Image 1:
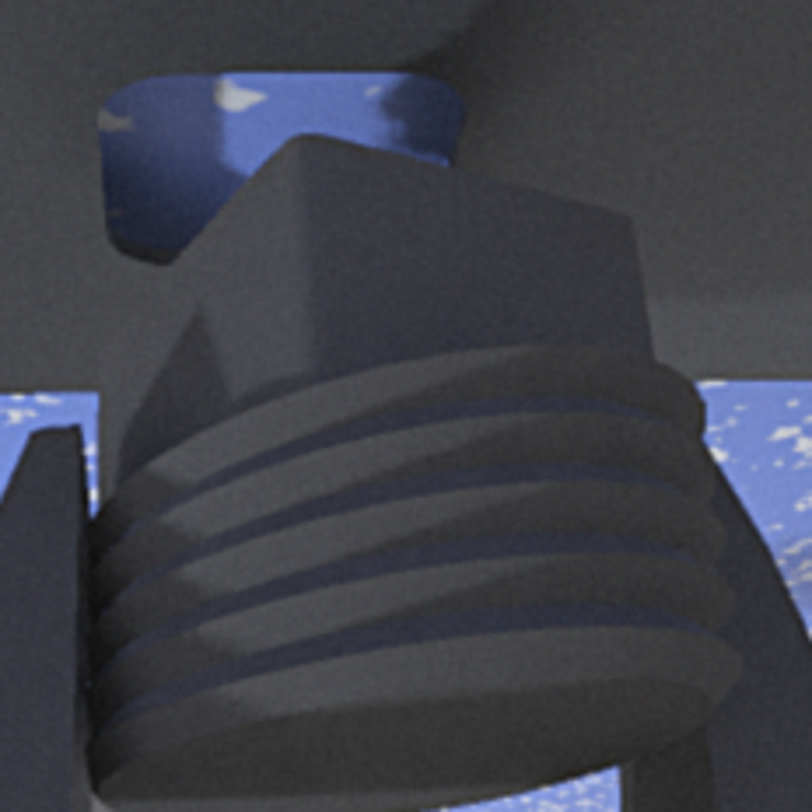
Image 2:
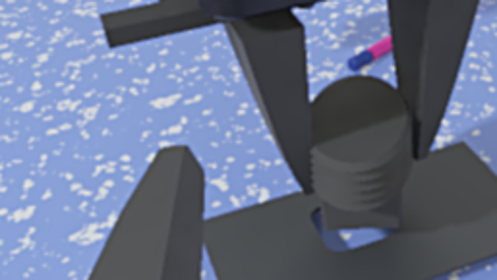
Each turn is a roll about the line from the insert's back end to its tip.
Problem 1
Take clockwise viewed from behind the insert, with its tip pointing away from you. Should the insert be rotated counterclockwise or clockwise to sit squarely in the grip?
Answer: Counterclockwise

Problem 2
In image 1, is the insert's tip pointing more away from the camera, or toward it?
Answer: Away

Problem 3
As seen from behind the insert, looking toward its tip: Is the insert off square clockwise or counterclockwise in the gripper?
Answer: Clockwise
